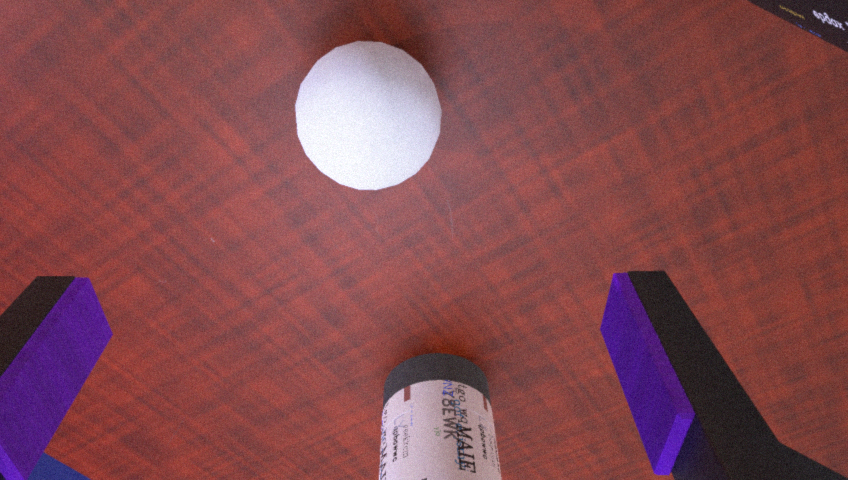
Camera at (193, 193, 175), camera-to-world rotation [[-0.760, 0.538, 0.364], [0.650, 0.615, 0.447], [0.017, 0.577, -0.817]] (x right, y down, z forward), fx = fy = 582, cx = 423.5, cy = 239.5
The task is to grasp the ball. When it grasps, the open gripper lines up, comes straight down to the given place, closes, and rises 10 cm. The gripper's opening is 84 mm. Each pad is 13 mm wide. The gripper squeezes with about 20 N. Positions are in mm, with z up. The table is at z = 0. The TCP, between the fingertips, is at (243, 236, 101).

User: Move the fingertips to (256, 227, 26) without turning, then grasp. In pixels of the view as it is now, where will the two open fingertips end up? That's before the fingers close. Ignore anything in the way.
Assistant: (167, 126) and (474, 124)

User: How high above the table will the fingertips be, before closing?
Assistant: 26 mm

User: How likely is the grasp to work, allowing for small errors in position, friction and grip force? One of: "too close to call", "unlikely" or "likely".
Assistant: too close to call
